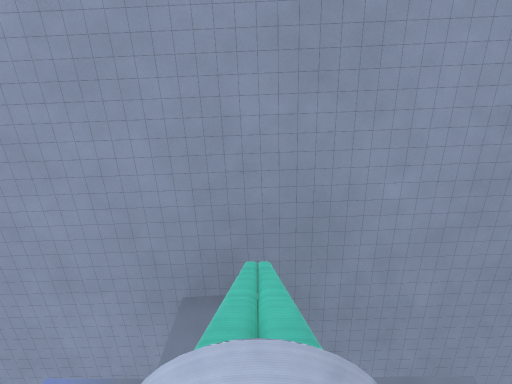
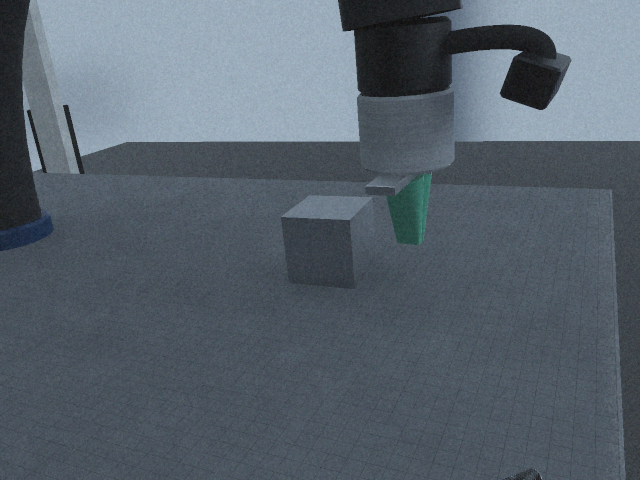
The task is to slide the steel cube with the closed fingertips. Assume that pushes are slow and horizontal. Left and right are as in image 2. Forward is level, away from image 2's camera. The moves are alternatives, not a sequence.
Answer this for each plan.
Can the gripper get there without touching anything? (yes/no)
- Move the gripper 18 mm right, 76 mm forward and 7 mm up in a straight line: yes
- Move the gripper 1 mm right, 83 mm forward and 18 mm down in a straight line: yes
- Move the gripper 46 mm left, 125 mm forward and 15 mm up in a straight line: no
